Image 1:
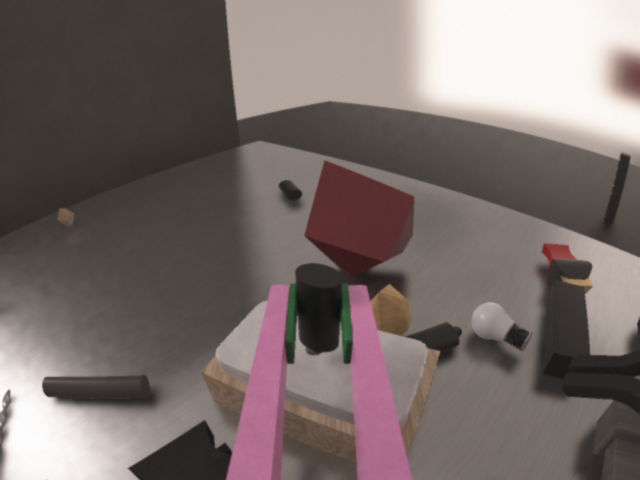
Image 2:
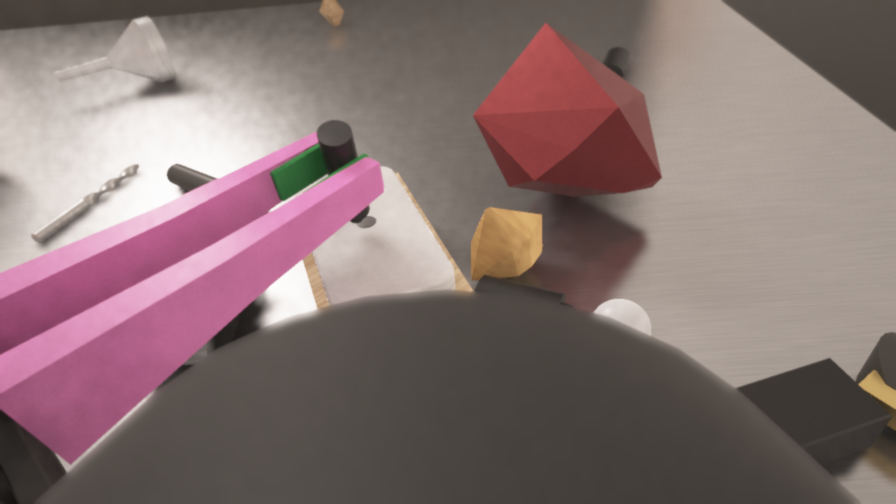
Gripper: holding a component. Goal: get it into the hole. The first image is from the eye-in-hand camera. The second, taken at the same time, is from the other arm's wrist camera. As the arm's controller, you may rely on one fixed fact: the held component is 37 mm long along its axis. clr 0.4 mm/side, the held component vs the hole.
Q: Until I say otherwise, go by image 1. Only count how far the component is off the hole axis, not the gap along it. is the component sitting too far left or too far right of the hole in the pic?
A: too far right
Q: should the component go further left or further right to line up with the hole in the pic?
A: further left
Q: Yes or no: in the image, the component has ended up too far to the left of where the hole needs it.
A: No
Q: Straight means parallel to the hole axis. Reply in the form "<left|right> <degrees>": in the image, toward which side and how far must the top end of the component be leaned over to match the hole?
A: left 2.9
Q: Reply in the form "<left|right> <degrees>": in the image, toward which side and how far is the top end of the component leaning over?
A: right 2.9
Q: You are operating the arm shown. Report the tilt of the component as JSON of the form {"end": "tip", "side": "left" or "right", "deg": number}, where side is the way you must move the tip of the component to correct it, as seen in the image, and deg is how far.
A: {"end": "tip", "side": "right", "deg": 2.9}
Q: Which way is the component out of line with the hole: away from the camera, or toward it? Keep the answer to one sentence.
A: It is out of line toward the camera.
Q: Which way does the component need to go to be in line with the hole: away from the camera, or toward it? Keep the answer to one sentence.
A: It needs to go away from the camera.
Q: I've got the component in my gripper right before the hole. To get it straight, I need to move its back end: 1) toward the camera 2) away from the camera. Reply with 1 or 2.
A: 2
